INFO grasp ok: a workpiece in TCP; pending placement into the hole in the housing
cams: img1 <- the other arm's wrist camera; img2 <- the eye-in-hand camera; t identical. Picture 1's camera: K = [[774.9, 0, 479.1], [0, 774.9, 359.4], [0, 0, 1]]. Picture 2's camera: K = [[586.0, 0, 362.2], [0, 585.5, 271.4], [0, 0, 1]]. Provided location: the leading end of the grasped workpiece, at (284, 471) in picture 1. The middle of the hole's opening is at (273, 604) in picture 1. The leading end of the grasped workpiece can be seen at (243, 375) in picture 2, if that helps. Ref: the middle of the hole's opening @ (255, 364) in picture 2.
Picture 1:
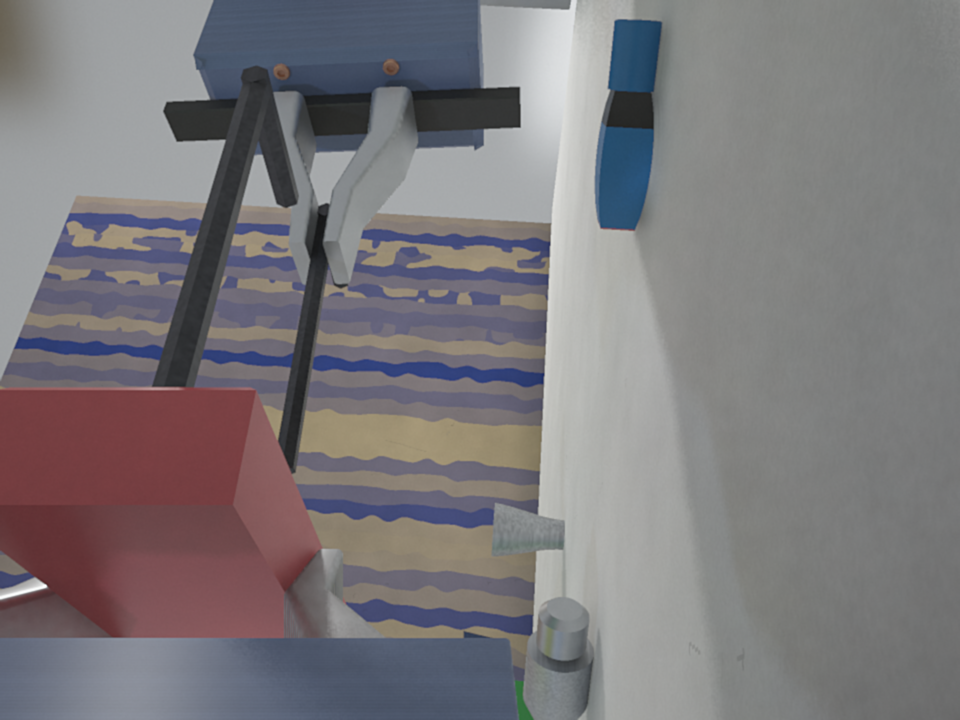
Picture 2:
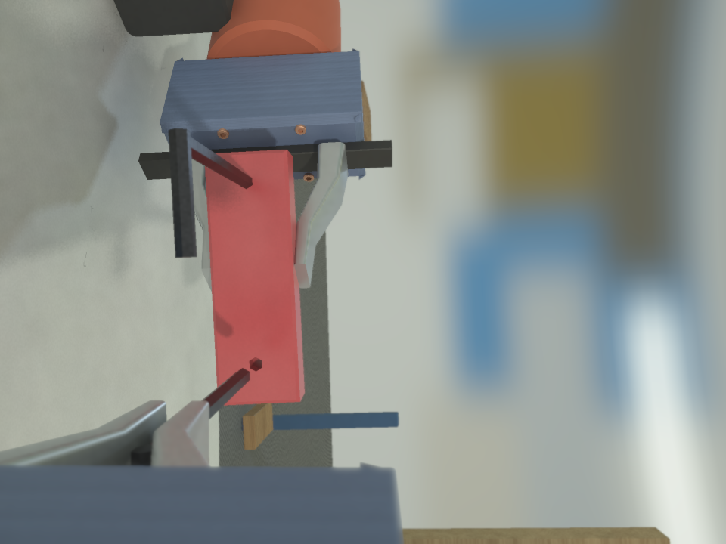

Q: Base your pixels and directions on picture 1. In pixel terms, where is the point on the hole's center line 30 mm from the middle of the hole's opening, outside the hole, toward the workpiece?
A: (294, 471)
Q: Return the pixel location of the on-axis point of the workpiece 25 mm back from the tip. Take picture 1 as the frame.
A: (299, 378)
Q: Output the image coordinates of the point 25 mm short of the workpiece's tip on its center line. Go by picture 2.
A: (223, 393)
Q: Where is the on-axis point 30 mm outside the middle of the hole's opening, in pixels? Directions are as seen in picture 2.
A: (237, 380)
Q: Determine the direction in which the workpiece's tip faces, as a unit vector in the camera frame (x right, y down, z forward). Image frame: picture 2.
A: [0.02, -0.02, 1.00]
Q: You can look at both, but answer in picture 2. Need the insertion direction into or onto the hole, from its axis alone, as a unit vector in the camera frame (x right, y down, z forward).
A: [0.02, -0.02, 1.00]
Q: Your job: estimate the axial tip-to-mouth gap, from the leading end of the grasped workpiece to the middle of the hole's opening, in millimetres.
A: 29
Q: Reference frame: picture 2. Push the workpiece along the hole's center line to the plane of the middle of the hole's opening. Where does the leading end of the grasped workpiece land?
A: (260, 360)
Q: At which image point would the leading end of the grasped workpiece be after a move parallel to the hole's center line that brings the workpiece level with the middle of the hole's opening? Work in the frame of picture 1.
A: (262, 601)
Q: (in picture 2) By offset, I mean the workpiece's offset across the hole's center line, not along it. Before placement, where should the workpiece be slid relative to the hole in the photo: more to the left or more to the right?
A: It should be slid more to the left.
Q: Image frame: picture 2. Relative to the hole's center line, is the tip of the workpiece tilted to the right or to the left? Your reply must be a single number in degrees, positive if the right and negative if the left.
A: 0
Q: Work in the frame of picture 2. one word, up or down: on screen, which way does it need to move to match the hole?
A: down
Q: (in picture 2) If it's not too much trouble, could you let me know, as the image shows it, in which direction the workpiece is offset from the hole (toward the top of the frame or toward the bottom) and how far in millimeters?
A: Toward the top of the frame, 2 mm
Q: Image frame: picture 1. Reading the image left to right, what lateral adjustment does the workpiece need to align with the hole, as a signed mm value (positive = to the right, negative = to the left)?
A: +2 mm
